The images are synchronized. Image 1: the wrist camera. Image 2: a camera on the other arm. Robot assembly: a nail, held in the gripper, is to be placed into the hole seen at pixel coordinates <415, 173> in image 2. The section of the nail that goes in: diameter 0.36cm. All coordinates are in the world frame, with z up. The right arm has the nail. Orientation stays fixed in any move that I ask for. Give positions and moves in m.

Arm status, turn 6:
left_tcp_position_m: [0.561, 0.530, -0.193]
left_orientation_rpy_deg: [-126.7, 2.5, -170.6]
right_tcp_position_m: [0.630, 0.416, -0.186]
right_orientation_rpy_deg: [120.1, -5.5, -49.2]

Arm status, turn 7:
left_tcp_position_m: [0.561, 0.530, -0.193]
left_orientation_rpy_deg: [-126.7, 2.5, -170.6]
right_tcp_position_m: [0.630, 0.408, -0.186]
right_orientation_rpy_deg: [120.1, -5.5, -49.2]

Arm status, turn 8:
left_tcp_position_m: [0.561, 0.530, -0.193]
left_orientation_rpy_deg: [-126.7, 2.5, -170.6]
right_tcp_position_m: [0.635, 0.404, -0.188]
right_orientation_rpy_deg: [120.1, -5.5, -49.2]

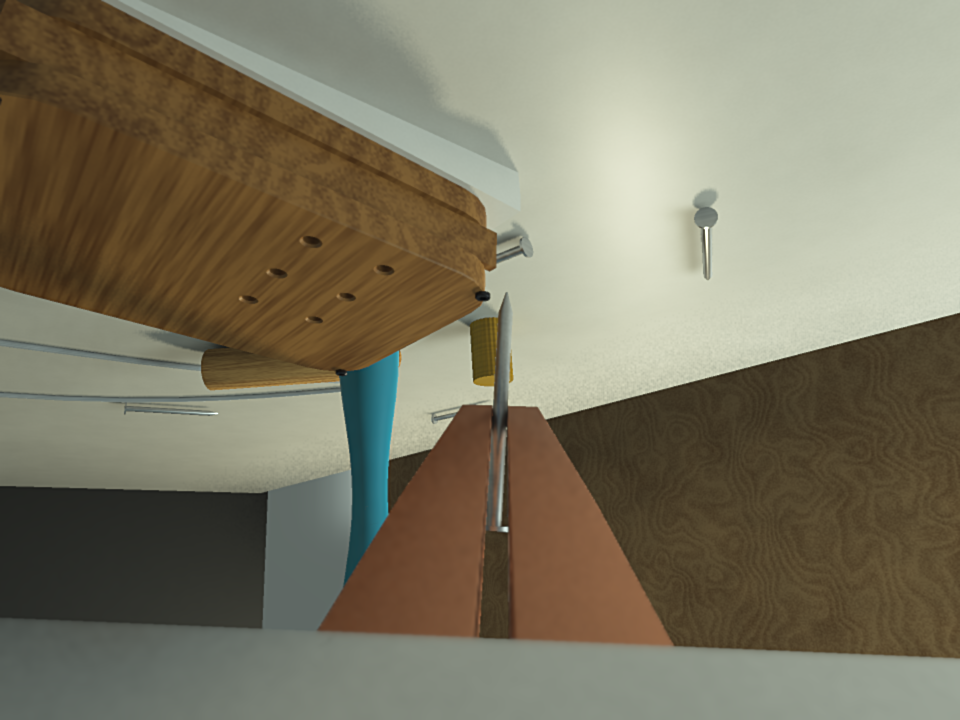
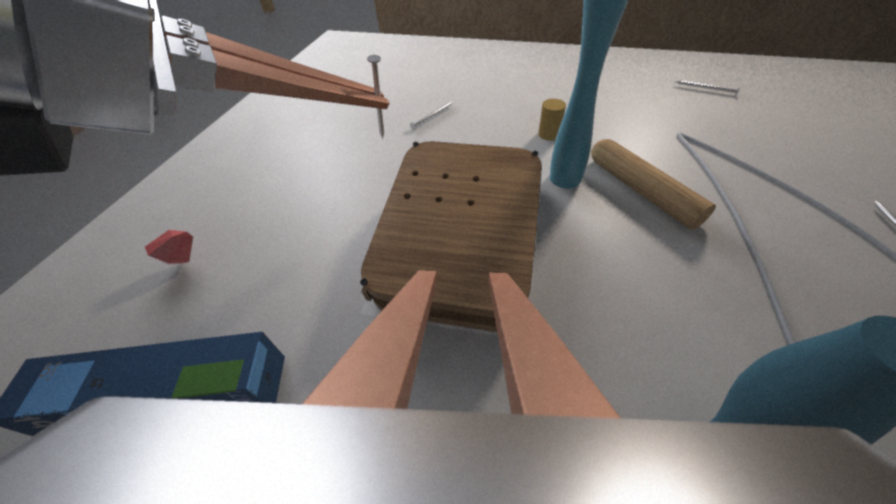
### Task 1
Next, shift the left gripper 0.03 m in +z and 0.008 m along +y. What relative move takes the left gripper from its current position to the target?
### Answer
[0.000, 0.008, 0.030]
